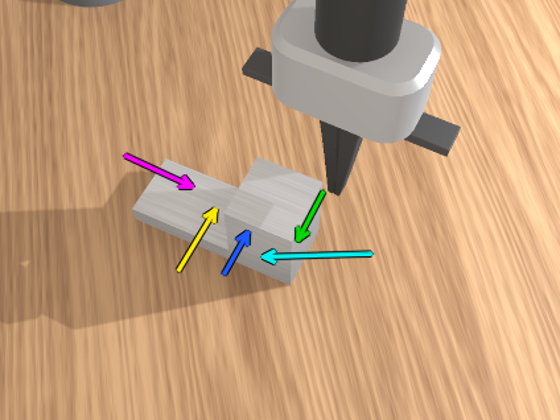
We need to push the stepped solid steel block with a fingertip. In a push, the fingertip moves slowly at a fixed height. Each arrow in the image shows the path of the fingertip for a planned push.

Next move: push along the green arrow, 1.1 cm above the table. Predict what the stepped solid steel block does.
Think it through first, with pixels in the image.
The push goes from (323, 192) to (298, 239).
In the image, it goes mostly down.
The center of mass is at (252, 218). Projected to the push's height, it's at (253, 228).
The push's line passes right of the center of mass.
Pushing down, right of the center of mass, turns it clockwise.
Answer: It slides, and turns clockwise by about 20° (seen from above).
